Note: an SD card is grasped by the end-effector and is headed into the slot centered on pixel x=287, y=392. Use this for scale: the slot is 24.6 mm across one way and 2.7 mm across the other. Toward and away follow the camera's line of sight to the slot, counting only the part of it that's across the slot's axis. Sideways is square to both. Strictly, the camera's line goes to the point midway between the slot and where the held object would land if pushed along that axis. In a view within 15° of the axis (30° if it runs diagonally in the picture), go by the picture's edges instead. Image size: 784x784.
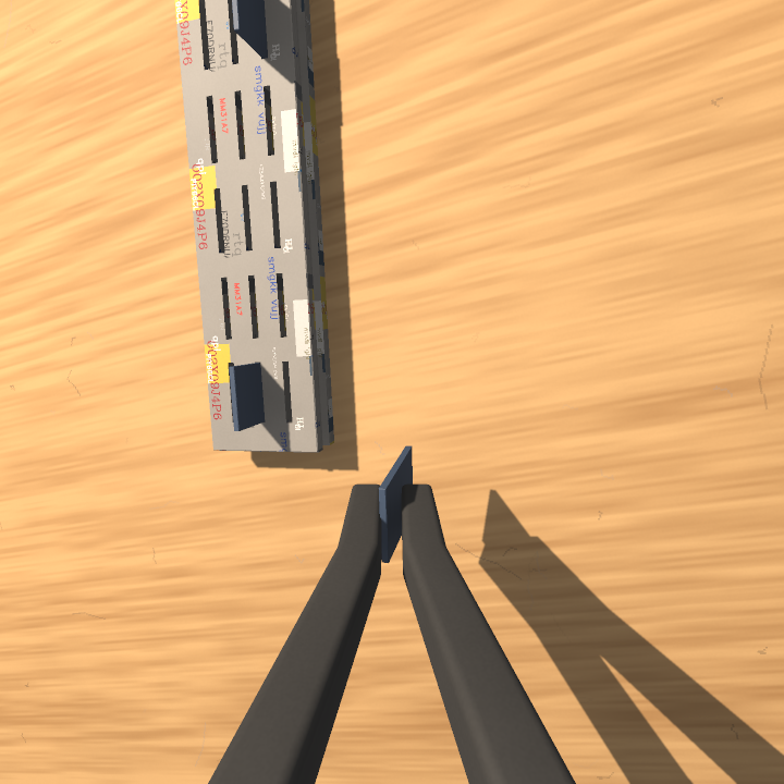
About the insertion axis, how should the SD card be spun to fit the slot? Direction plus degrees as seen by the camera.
CCW 3°

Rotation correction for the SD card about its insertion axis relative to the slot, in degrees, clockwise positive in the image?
-3

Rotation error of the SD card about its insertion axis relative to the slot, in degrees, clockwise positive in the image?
+3

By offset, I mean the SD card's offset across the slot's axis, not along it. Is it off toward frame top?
No

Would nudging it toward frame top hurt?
No

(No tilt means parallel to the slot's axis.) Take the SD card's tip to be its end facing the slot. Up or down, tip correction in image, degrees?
Down 7°

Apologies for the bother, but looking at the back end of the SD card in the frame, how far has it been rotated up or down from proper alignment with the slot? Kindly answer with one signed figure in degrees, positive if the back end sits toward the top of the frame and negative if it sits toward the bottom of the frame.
-7°

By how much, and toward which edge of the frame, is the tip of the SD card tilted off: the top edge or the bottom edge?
7° toward the top edge

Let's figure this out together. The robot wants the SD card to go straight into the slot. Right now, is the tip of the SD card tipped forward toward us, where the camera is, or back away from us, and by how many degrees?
Forward toward us, 6 degrees.

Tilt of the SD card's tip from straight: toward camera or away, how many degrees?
Toward, 6°

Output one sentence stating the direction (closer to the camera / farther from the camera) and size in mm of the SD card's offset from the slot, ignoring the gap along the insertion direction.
The SD card is 33 mm closer to the camera.

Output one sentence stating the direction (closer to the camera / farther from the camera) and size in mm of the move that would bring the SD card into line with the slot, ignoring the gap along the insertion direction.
Move it 33 mm farther from the camera.
